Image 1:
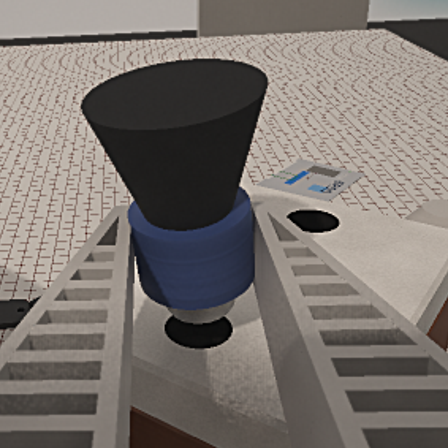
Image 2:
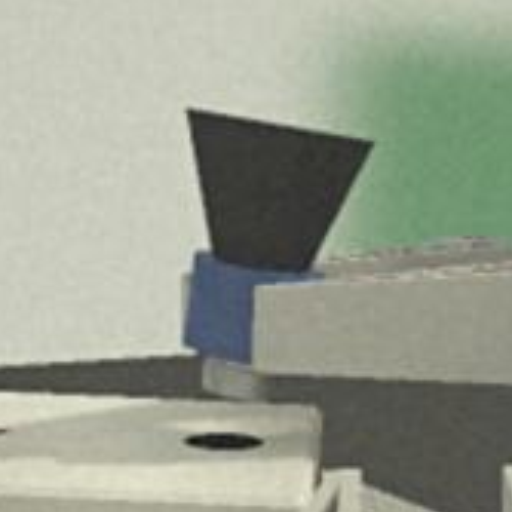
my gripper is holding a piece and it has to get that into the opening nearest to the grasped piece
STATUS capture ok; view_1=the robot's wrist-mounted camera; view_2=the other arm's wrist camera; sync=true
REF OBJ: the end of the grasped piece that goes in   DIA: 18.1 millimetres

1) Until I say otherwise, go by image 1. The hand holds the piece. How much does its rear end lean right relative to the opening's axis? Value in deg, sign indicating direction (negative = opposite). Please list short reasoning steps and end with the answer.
Tip at (200, 301)
50 mm back along its center line: (177, 126)
If it were straight, that would be at (201, 117)
The difference has a component of 24.3 px left
At about 4.44 px/mm, that's 24.3 / 4.44 = 5.5 mm
Its rear end leans asin(5.5 / 50) = 6° that way, so its tip points right
Answer: -6
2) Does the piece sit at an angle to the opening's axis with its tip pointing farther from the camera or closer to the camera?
farther
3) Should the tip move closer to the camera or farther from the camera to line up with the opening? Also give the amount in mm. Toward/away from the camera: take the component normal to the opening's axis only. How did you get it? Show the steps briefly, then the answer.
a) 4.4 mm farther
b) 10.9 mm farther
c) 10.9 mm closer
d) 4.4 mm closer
Image 1: tip at (200, 301), opening at (198, 327)
Image 2: tip at (241, 390), opening at (224, 441)
Let g be the gap along the axis, d the offset away from image 1's camera, and s the offset to the right in image 1
s ≈ 0.6 mm
In image 1 it looks 6.7 mm out along the axis: 0.81 g + 0.58 d = 6.7
In image 2 it looks 3.8 mm across the axis (right is positive): -0.91 d - 0.41 s = 3.8
Solving: g = 11.5 mm, d = -4.4 mm
Answer: a
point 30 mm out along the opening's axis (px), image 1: (198, 230)
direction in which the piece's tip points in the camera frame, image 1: [0.16, 0.85, 0.50]
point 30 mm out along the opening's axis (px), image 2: (225, 309)
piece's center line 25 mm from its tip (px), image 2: (257, 281)
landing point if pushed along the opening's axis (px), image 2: (240, 439)
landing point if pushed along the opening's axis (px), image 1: (200, 337)
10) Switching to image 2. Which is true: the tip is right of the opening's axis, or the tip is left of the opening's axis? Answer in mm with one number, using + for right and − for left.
3.8
